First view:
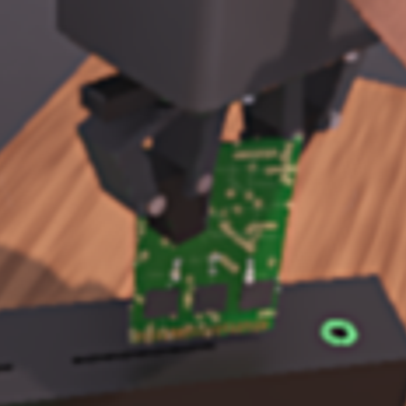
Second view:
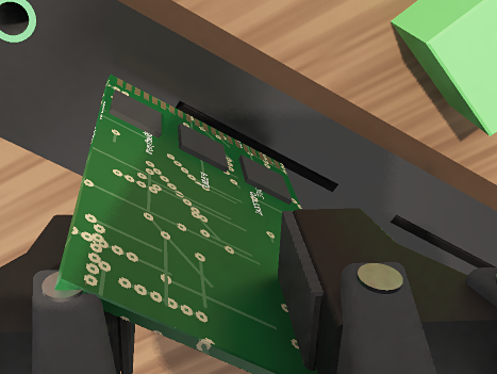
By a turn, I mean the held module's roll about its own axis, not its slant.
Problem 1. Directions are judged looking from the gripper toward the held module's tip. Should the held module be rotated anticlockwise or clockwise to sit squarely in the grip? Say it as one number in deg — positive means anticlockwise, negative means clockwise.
30.3
